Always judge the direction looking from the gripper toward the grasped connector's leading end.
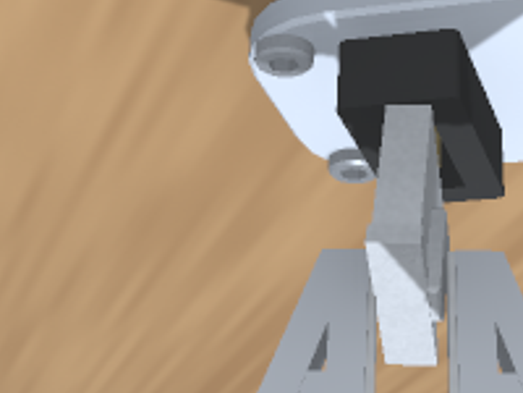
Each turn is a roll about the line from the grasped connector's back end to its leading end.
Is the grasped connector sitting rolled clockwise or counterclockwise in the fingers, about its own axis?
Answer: counterclockwise
